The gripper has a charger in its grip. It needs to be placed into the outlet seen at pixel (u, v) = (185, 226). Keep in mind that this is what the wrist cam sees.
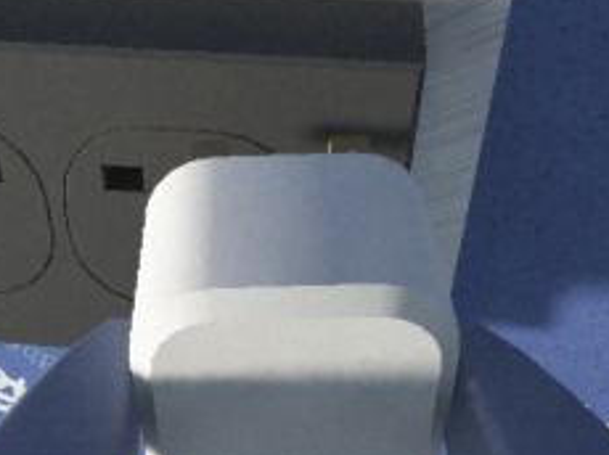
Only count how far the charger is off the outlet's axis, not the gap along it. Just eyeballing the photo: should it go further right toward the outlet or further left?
It should go further left.

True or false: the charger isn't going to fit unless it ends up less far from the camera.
False

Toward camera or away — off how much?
15.0 mm toward the camera.

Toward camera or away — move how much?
15.0 mm away from the camera.

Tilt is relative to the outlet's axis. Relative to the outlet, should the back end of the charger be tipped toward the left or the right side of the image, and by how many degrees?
Toward the left side, 7 degrees

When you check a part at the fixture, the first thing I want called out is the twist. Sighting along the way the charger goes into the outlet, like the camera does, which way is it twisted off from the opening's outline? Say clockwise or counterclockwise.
counterclockwise

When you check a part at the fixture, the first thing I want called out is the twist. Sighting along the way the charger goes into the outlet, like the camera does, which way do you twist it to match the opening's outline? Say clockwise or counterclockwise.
clockwise

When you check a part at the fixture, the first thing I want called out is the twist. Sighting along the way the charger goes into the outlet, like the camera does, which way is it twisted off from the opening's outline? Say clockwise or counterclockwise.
counterclockwise
